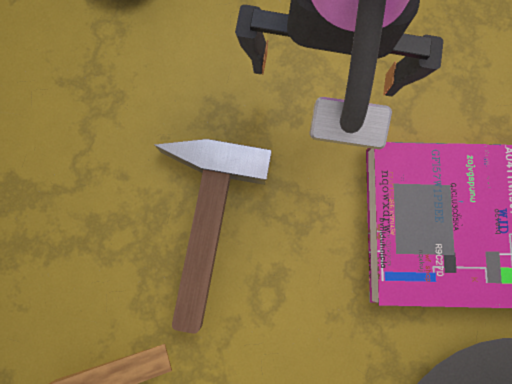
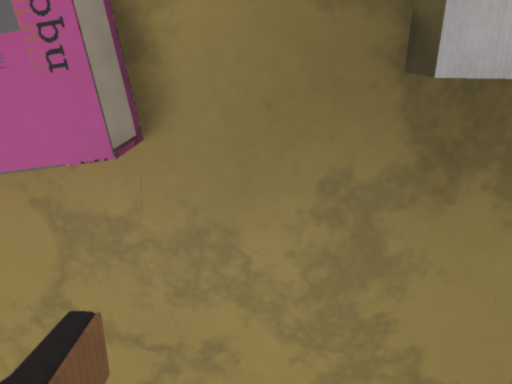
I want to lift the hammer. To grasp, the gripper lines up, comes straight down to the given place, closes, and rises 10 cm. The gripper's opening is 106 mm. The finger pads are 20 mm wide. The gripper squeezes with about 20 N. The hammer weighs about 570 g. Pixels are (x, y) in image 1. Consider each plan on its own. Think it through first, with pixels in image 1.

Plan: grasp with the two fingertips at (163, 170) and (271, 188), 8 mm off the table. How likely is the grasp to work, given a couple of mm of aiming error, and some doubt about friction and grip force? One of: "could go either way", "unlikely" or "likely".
Way in: clear.
The fingers overlap it by 20 mm from their tips.
Width at the pads: 78 mm
Once gripped, the pads press on it about 5° from head-on.
Weight: about 570 g
Center of mass: (221, 167), 8 mm horizontally from the middle of where it's gripped
The pads can hold that.
Answer: likely

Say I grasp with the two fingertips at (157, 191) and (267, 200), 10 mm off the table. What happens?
Way in: clear.
The fingers overlap it by 11 mm from their tips.
Width at the pads: 26 mm
Once gripped, the pads press on it head-on.
Weight: about 570 g
Center of mass: (221, 167), 28 mm horizontally from the middle of where it's gripped
The pads can hold that.
Answer: It's held firmly, and lifts cleanly.
